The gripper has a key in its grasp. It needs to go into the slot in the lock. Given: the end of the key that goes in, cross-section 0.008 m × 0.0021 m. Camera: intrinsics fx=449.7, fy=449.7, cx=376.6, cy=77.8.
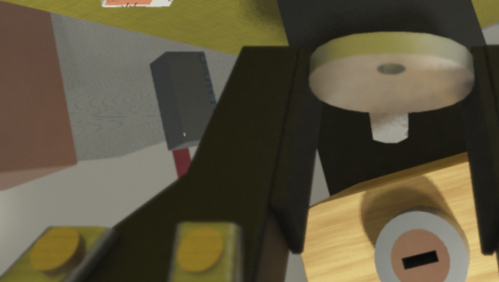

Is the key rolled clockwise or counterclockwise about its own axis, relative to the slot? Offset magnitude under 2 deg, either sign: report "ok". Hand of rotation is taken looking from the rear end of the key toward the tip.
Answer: clockwise
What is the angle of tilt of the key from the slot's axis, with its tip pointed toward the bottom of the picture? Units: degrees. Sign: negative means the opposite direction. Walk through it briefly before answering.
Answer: Tip at (391,138)
30 mm back along its center line: (391,93)
If it were straight, that would be at (351,145)
The difference has a component of 52.7 px toward the top of the picture
At about 6.03 px/mm, that's 52.7 / 6.03 = 8.7 mm
Its rear end leans asin(8.7 / 30) = 17° that way, so its tip points toward the bottom of the picture
=> 17
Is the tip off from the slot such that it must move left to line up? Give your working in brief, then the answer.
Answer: Tip at (391,138), slot at (420,259)
Gap along the axis ≈ 5.8 mm
Pushed straight in, it lands at (396,137)
Its miss has a component of 22.7 px left
Scale that way ≈ 4.15 px/mm
Offset = 22.7 / 4.15 = 5.5 mm
=> no
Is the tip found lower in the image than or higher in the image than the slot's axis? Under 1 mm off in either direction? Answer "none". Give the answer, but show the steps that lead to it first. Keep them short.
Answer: Tip at (391,138), slot at (420,259)
Gap along the axis ≈ 5.8 mm
Pushed straight in, it lands at (396,137)
Its miss has a component of 121.5 px toward the top of the picture
Scale that way ≈ 4.29 px/mm
Offset = 121.5 / 4.29 = 28.3 mm
=> higher
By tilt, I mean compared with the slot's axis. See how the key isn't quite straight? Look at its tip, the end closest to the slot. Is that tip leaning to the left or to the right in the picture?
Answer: Left
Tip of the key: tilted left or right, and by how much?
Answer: Left by 12°
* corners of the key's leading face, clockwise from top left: (386,133), (396,133), (396,142), (386,142)
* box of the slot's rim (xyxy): [401, 249, 439, 269]
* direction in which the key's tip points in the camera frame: [0.03, 0.38, 0.93]
